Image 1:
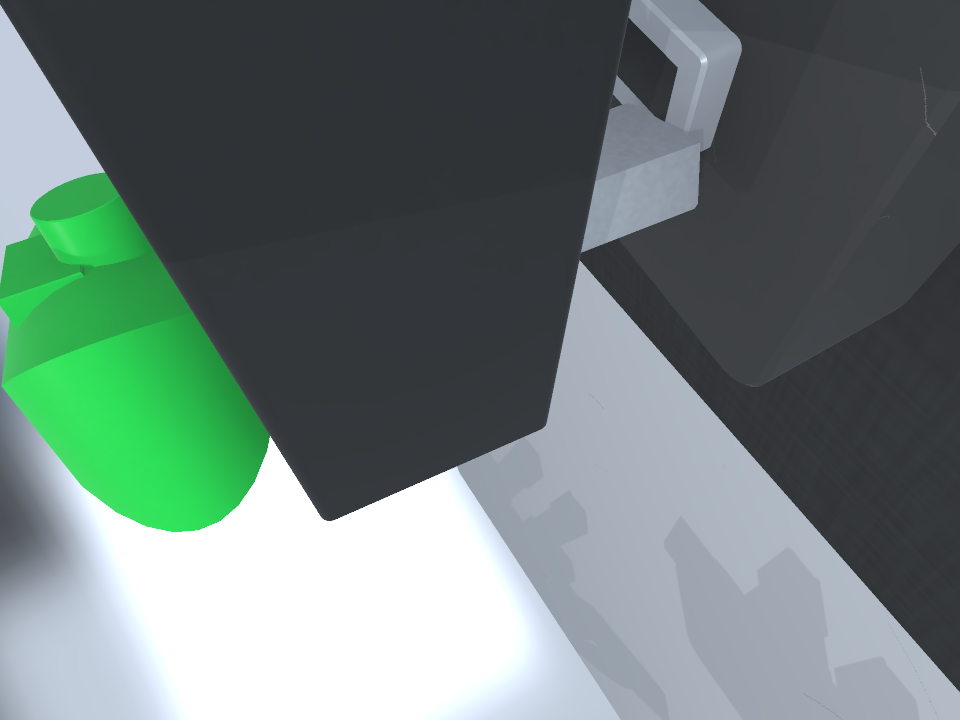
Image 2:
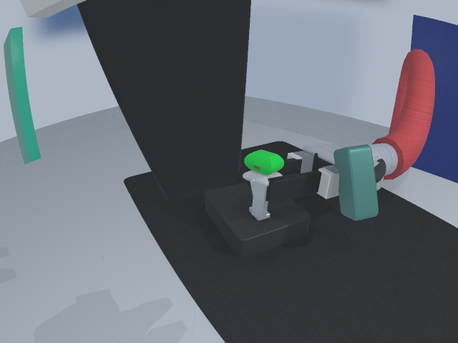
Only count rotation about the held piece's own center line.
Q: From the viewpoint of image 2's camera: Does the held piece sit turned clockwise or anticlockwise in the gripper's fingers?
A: anticlockwise
